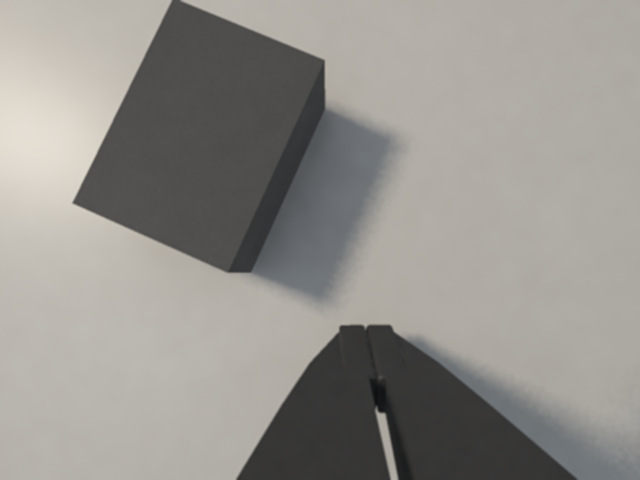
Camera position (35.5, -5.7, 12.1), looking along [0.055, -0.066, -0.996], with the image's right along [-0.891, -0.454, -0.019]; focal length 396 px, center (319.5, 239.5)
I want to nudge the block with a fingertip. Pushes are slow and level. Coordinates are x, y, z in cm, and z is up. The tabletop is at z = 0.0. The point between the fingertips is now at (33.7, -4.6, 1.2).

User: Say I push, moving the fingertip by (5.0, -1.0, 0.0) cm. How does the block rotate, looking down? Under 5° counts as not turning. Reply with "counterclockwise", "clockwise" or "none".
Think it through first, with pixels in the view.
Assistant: The push goes from (365, 339) to (221, 224).
In the view, it goes mostly left.
The center of mass is at (216, 149).
The push's line passes below the center of mass.
Pushing left, below the center of mass, turns it clockwise.
Answer: clockwise
